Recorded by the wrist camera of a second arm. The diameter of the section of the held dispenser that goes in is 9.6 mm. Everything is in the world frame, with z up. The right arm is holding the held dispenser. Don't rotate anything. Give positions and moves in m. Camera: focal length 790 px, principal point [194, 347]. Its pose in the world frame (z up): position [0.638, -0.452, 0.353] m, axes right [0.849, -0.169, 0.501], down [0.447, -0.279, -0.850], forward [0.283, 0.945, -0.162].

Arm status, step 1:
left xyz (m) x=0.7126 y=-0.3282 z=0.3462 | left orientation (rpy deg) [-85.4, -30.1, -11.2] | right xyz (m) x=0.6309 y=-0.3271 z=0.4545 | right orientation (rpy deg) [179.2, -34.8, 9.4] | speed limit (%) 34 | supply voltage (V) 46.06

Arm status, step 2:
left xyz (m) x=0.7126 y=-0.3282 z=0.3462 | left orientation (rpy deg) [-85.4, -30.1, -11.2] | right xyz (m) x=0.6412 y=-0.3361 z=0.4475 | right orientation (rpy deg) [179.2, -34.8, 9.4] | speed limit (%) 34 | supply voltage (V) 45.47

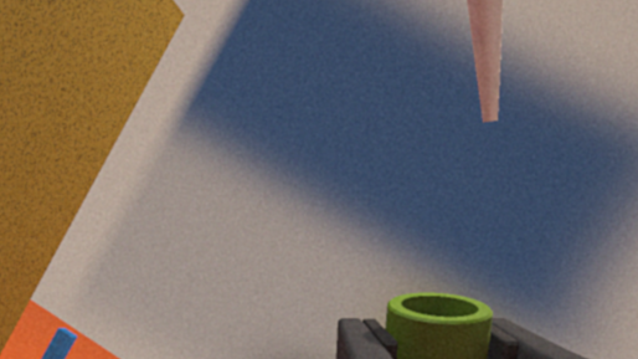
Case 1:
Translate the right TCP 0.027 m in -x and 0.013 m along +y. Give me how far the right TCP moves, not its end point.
x=-0.0270 y=0.0130 z=0.0000
